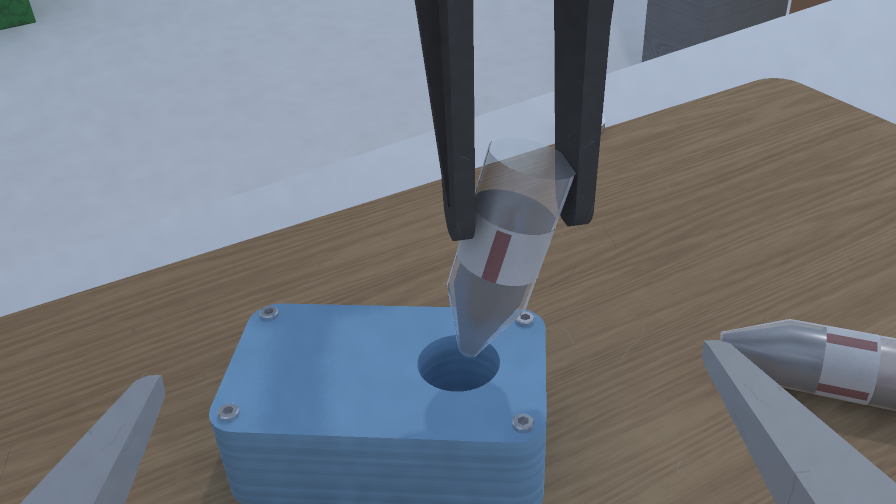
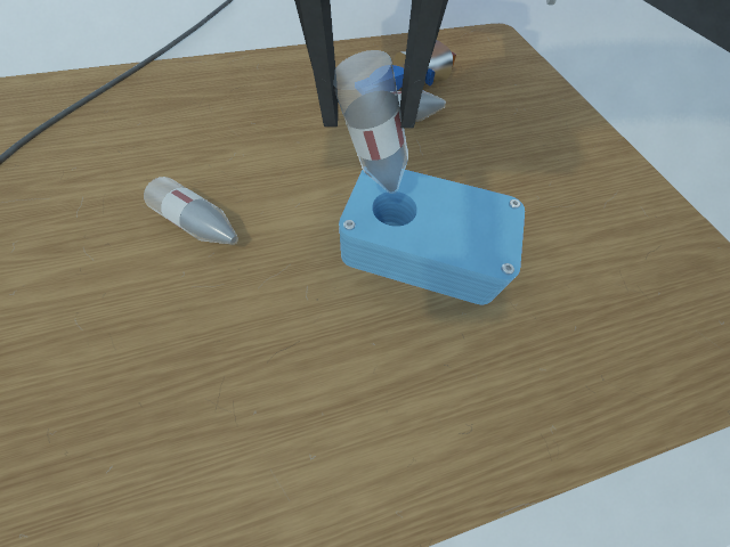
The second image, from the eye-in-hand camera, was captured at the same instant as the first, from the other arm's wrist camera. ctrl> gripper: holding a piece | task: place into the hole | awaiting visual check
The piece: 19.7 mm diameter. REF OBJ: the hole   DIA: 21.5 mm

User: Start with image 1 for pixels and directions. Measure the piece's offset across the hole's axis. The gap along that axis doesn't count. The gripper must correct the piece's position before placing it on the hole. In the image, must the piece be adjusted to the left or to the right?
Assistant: To the left
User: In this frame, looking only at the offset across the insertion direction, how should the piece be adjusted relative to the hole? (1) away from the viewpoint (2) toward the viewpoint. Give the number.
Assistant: 1
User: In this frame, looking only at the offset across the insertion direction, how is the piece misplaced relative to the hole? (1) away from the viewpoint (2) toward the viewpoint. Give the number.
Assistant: 2
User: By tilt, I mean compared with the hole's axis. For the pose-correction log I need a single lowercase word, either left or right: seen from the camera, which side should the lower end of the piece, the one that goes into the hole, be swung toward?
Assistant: right
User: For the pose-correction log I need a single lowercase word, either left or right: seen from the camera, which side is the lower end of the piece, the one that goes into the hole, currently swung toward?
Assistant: left
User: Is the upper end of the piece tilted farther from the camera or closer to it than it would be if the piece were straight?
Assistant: farther
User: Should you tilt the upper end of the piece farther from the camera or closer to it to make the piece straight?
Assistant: closer
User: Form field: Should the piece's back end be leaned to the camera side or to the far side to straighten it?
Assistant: The back end should be leaned 3.9° to the camera side.
